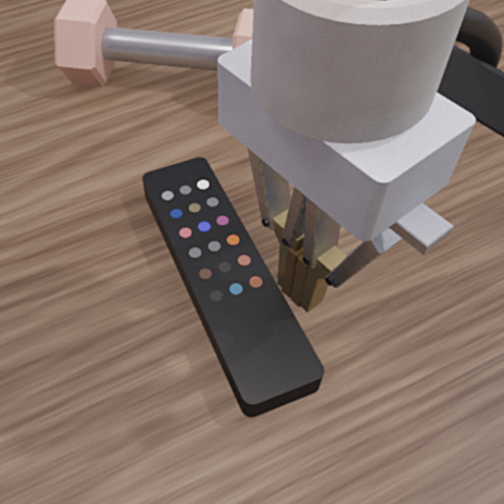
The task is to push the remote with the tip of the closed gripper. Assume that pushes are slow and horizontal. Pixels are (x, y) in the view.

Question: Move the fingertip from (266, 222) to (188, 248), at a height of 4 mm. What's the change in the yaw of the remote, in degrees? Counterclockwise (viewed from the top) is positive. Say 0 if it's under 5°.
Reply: 26
